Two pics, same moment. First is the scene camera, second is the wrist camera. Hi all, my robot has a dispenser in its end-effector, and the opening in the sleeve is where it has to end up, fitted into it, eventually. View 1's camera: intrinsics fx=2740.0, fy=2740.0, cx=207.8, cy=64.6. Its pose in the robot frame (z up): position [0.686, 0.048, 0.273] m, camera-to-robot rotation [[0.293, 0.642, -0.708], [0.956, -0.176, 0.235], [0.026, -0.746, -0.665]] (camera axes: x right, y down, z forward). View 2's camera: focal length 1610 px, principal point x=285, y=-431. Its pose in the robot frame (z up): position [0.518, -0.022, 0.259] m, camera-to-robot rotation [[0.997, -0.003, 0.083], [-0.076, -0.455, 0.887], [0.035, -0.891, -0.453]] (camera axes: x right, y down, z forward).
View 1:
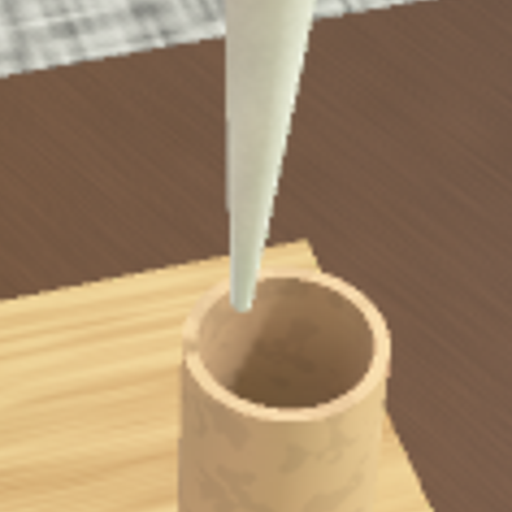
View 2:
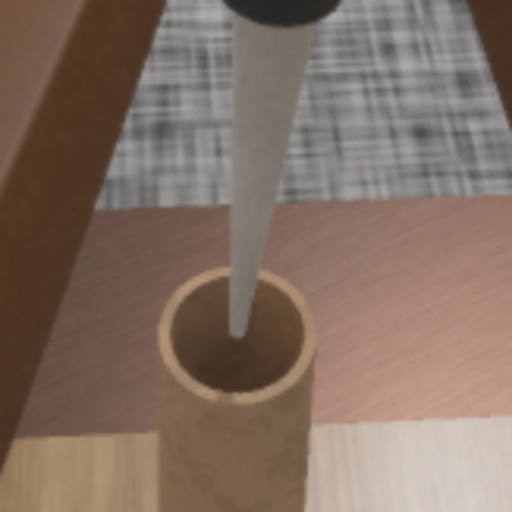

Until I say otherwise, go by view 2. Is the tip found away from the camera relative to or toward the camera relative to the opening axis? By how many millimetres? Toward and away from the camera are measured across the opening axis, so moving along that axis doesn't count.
Toward, 4.4 mm

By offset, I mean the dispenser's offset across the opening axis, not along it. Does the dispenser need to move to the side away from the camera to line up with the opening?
Yes

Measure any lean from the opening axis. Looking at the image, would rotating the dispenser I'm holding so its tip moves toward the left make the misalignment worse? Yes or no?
Yes

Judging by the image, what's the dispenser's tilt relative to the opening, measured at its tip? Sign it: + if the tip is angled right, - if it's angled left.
-3°

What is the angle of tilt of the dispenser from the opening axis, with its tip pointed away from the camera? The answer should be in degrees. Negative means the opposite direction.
-1

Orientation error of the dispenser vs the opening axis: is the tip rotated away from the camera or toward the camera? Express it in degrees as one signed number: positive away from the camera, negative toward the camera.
-1
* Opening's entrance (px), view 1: x=286, y=341
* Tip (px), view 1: x=241, y=303
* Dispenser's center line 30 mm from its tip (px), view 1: x=263, y=66
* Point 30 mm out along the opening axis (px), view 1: x=302, y=98
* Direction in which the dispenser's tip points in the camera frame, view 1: [-0.05, 0.71, 0.71]
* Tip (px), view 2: x=237, y=330
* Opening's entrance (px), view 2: x=237, y=332
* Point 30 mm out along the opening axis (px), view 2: x=243, y=150
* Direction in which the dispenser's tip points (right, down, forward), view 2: [-0.10, 0.89, 0.44]
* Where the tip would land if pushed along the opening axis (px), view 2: x=236, y=364
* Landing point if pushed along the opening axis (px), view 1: x=239, y=348

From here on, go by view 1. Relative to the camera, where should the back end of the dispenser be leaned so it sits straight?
Away from the camera

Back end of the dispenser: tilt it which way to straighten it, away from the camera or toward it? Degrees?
Away from the camera, 3°
